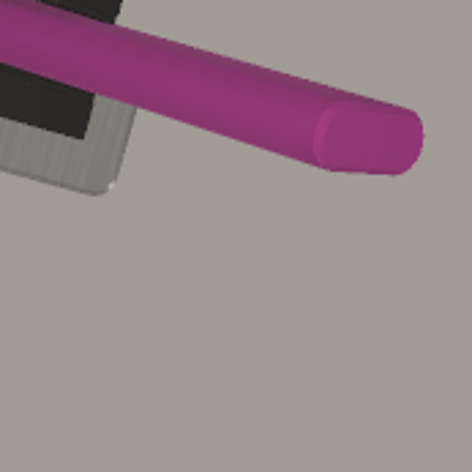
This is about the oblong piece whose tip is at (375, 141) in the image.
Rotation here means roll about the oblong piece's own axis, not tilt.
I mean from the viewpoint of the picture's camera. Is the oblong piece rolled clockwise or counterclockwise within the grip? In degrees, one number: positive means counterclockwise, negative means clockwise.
9

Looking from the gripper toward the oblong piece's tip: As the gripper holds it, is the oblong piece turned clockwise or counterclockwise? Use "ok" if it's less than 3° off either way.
clockwise

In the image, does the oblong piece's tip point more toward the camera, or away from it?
toward
